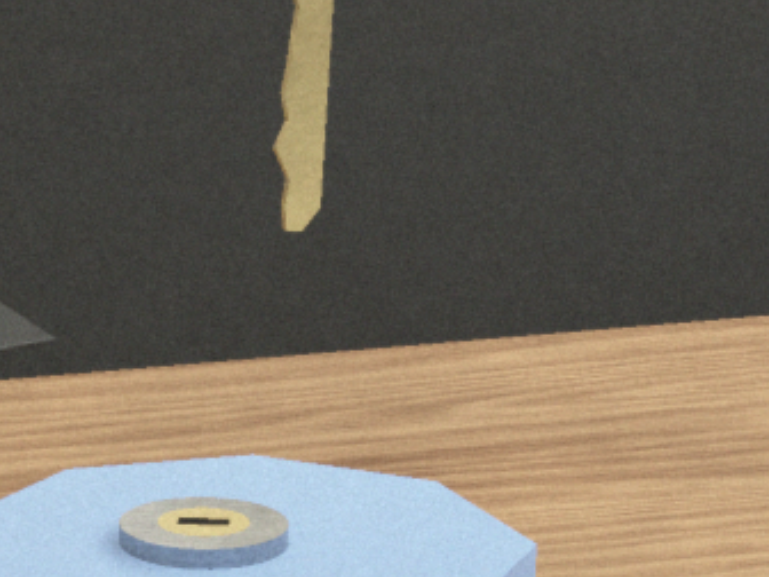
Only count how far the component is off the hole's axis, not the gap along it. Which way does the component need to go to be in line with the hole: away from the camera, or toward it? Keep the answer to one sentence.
It needs to go away from the camera.

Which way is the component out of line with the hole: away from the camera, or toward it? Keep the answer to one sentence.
It is out of line toward the camera.

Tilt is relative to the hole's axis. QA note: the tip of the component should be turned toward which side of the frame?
Right

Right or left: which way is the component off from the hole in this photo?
It's off to the right.

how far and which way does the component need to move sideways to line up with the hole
10.7 mm left

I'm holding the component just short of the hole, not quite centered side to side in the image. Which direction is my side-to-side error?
Rightward.
